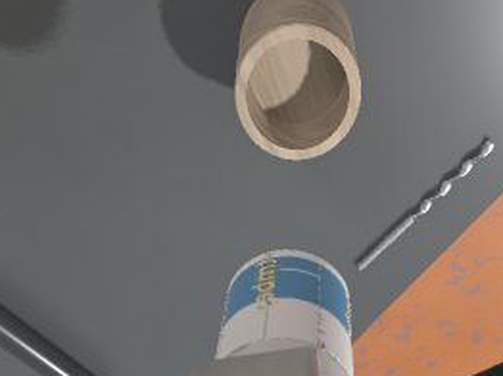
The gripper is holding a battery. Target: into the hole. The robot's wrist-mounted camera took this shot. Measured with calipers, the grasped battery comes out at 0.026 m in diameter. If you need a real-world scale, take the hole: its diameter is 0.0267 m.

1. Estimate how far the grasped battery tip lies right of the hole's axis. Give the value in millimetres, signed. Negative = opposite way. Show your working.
Tip at (288, 304), hole at (297, 98)
Gap along the axis ≈ 65.1 mm
Pushed straight in, it lands at (287, 149)
Its miss has a component of 11.6 px left
Scale that way ≈ 3.74 px/mm
Offset = 11.6 / 3.74 = 3.1 mm
=> -3.1
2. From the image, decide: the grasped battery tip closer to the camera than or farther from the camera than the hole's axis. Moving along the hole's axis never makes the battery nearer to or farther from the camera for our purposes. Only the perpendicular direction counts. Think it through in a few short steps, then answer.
Tip at (288, 304), hole at (297, 98)
Gap along the axis ≈ 65.1 mm
Pushed straight in, it lands at (287, 149)
Its miss has a component of 50.8 px farther from the camera
Scale that way ≈ 3.88 px/mm
Offset = 50.8 / 3.88 = 13.1 mm
=> farther
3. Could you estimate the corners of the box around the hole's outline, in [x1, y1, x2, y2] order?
[246, 38, 349, 149]
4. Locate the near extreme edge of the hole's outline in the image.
(297, 38)
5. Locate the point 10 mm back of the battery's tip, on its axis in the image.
(286, 334)
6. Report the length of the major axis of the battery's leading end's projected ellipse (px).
122 px
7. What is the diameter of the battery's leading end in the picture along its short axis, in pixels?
103 px
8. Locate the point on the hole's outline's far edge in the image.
(298, 149)
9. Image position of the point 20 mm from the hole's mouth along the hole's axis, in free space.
(298, 136)
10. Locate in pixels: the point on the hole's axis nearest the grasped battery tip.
(302, 250)
